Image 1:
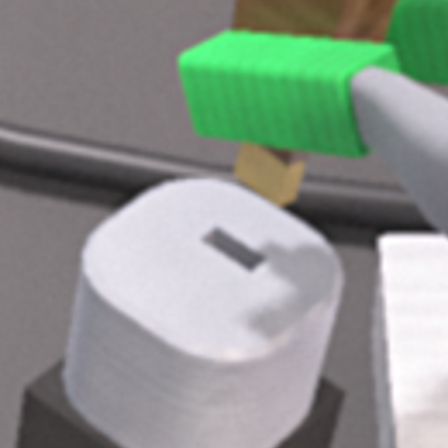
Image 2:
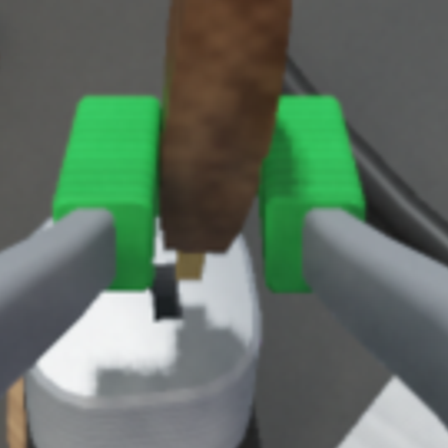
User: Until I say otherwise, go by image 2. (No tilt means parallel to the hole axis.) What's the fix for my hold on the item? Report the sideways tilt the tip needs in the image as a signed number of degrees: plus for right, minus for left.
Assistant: 3°
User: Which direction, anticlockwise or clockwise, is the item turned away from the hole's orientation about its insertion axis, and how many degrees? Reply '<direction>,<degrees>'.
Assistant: clockwise,8
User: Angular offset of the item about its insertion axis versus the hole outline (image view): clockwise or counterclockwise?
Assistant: clockwise
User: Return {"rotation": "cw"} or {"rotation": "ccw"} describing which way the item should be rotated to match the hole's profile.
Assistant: {"rotation": "ccw"}
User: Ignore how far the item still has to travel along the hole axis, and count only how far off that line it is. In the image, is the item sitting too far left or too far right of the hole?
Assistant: Right
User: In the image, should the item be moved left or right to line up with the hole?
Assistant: Left
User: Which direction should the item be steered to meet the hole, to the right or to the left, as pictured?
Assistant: It should be steered to the left.
